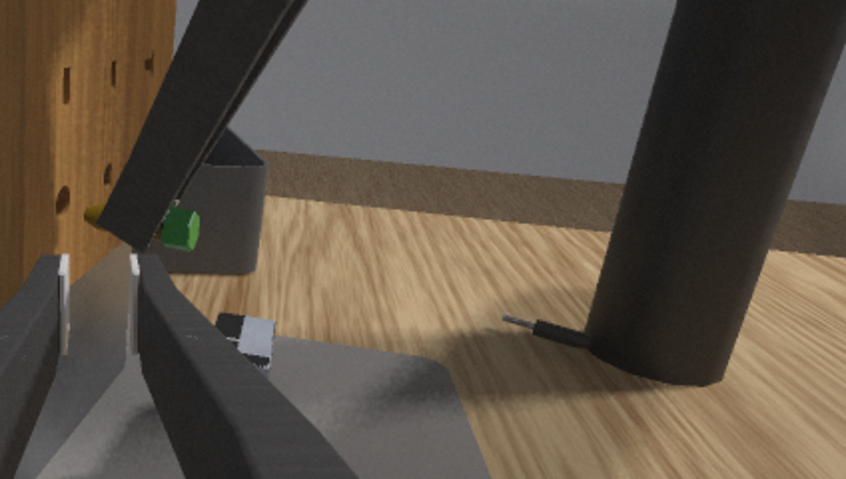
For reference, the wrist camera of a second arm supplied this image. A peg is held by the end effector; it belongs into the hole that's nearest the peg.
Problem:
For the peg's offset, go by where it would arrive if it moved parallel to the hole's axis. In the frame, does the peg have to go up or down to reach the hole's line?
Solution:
It has to go up in the frame.
